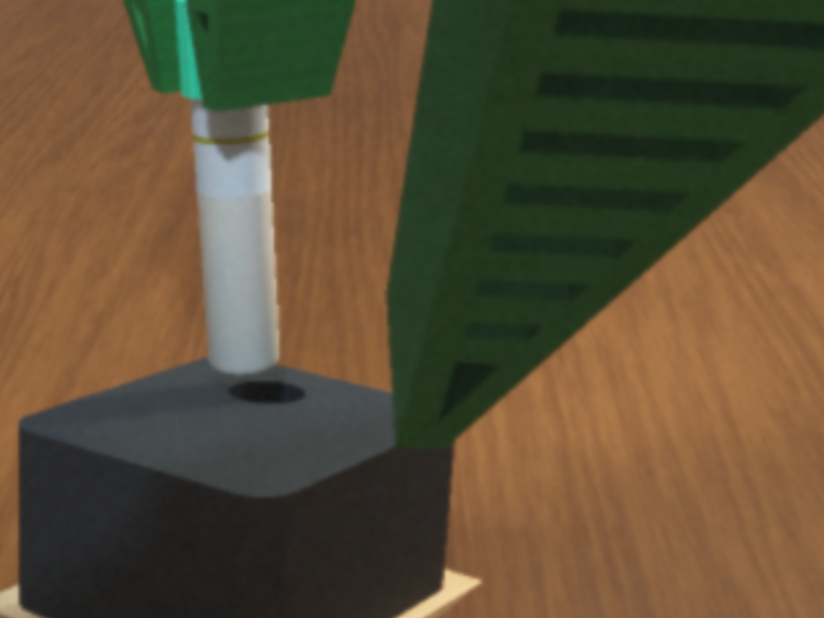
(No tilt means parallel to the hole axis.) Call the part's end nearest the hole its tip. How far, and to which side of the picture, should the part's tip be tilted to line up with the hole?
5° to the left
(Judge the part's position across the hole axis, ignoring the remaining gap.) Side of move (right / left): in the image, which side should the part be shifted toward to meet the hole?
Right
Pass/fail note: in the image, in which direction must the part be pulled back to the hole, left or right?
Right
